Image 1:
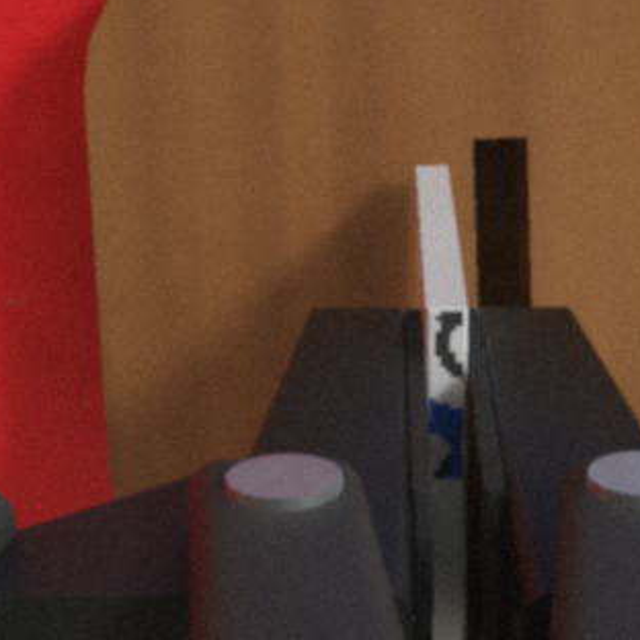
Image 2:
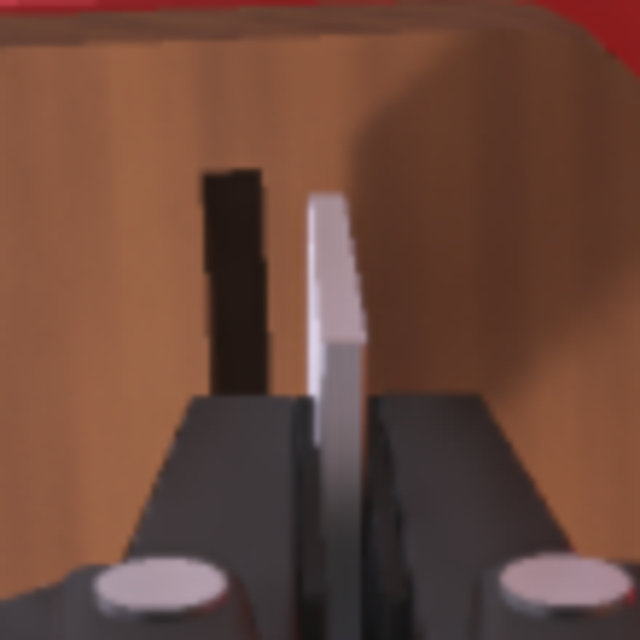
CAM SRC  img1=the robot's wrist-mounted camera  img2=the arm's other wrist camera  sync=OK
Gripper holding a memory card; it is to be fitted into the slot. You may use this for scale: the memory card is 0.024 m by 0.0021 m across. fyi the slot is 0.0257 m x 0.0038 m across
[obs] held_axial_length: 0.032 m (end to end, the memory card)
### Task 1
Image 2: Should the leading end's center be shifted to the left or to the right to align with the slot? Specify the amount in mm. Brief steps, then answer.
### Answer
Leading end at (325, 386), slot at (240, 371)
Gap along the axis ≈ 3.8 mm
Pushed straight in, it lands at (324, 368)
Its miss has a component of 84.3 px to the right
Scale that way ≈ 15.95 px/mm
Offset = 84.3 / 15.95 = 5.3 mm
So: 5.3 mm left

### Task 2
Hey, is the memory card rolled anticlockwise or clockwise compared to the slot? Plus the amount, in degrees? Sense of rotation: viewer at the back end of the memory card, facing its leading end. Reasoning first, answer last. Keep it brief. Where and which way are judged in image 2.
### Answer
Across its leading end, its midline runs from (308, 386) to (343, 386)
Matched to the slot, that would run from (308, 387) to (343, 385)
So it's rolled about 2° clockwise
So: 2 deg clockwise
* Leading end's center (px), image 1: (431, 336)
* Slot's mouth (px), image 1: (505, 316)
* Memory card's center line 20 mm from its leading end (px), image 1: (439, 444)
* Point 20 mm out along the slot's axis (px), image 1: (525, 417)
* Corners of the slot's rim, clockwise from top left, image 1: (472, 138), (527, 136), (536, 487), (483, 489)
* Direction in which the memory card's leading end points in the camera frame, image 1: [-0.03, -0.17, 0.99]
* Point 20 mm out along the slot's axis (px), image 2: (234, 479)
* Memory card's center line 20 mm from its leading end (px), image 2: (335, 501)
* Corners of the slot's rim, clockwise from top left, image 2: (200, 171), (262, 168), (278, 564), (218, 567)
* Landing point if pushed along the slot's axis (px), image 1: (430, 318)
